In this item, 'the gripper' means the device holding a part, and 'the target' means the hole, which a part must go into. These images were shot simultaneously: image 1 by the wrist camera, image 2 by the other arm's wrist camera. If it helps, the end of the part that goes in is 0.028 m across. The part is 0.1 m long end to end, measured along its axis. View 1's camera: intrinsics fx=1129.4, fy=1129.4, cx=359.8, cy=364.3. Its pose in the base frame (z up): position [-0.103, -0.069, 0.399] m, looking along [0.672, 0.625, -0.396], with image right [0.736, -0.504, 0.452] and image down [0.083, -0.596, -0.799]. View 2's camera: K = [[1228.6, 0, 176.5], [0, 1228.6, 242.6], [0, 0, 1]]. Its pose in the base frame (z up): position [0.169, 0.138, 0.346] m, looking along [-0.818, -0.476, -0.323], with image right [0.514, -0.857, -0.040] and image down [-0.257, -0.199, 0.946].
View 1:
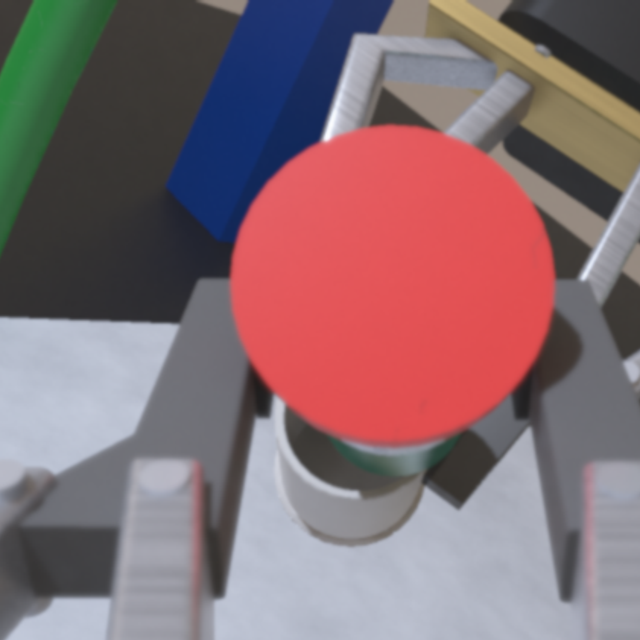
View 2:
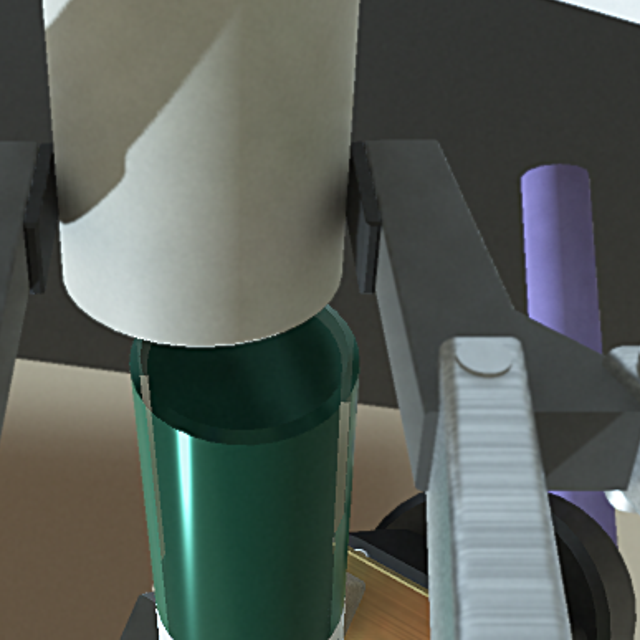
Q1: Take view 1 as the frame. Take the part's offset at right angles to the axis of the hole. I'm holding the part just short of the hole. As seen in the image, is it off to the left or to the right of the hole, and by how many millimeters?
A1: To the right, 6 mm

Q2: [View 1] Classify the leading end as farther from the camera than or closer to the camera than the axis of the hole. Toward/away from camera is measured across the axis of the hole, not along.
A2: Farther

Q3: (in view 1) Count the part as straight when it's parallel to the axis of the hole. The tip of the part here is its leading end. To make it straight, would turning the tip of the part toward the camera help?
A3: Yes
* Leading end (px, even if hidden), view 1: (393, 403)
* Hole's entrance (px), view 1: (358, 417)
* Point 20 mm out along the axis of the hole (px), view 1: (362, 388)
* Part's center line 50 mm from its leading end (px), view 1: (393, 360)
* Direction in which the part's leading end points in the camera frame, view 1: [0.03, 0.16, 0.99]
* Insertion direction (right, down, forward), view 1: [-0.04, 0.31, 0.95]
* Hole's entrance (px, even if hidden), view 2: (202, 267)
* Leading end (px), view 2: (243, 350)
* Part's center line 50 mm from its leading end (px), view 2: (249, 588)
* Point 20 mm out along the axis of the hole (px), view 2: (202, 399)
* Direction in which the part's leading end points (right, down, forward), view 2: [-0.05, -0.76, -0.65]
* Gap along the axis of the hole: 9 mm
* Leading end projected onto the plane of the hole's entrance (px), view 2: (244, 284)
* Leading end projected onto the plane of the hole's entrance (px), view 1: (390, 416)
